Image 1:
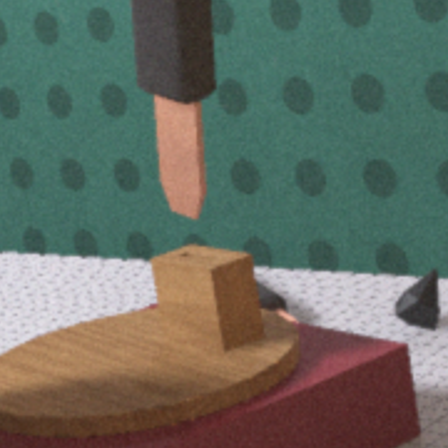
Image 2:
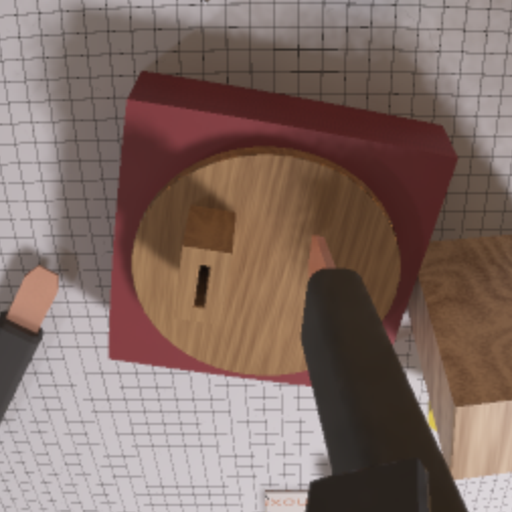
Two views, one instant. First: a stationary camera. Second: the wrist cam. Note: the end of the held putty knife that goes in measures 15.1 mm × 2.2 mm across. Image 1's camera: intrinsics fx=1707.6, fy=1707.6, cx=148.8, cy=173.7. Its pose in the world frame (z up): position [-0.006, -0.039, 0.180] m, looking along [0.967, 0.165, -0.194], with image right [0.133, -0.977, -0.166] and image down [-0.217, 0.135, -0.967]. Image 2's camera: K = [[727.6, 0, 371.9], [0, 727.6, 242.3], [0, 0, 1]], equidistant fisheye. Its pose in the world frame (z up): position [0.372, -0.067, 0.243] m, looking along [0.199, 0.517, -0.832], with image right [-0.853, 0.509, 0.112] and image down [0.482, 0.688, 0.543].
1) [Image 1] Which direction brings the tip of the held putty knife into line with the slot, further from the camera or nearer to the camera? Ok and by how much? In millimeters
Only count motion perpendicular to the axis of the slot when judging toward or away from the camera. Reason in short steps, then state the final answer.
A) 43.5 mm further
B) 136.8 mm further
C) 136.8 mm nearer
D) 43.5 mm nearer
Image 1: tip at (185, 214), slot at (200, 256)
Image 2: tip at (312, 251), slot at (201, 287)
Let g be the gap along the axis, d the offset away from image 1's camera, and s the offset to the right in image 1
s ≈ -2.1 mm
In image 1 it looks 11.6 mm out along the axis: 0.97 g + 0.25 d = 11.6
In image 2 it looks 27.8 mm across the axis (right is positive): -0.6 d - 0.8 s = 27.8
Solving: g = 23.2 mm, d = -43.5 mm
Answer: A
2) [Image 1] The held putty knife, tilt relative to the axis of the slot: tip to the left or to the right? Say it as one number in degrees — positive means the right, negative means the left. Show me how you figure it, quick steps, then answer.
Tip at (185, 214)
50 mm back along its center line: (172, 31)
If it were straight, that would be at (153, 26)
The difference has a component of 18.0 px to the right
At about 3.95 px/mm, that's 18.0 / 3.95 = 4.6 mm
Its rear end leans asin(4.6 / 50) = 5° that way, so its tip points to the left
Answer: -5
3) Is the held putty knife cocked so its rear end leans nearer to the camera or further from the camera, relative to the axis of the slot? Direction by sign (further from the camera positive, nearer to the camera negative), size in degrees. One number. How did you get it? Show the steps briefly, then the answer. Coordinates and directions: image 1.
If it were straight, the held putty knife would be seen about 77° from end-on
It's seen about 66° from end-on
Its rear end leans 77 - 66 = 11° nearer to the camera, so its tip points further from the camera
Answer: -11
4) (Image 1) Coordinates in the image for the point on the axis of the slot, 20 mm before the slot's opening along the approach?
(189, 189)
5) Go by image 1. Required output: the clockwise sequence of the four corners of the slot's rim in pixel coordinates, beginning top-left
(178, 255), (187, 252), (222, 257), (213, 261)
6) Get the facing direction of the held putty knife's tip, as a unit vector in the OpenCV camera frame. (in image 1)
[0.07, 0.92, 0.38]
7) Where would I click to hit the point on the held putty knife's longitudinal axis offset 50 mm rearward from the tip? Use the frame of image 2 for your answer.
(342, 344)
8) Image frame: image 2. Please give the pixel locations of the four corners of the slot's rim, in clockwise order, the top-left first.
(199, 265), (210, 266), (204, 307), (193, 306)
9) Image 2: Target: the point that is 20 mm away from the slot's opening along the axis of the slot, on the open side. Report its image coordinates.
(196, 327)
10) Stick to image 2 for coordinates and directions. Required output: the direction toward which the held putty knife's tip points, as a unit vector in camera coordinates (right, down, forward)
[-0.20, -0.37, 0.91]
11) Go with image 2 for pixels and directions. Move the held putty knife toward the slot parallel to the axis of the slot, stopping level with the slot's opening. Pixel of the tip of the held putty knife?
(308, 208)
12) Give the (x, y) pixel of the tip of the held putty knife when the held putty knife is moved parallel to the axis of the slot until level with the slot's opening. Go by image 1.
(199, 297)
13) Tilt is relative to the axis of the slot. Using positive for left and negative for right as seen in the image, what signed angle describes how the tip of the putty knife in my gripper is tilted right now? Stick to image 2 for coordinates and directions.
4°
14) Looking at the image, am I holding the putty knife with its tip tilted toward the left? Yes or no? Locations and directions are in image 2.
Yes
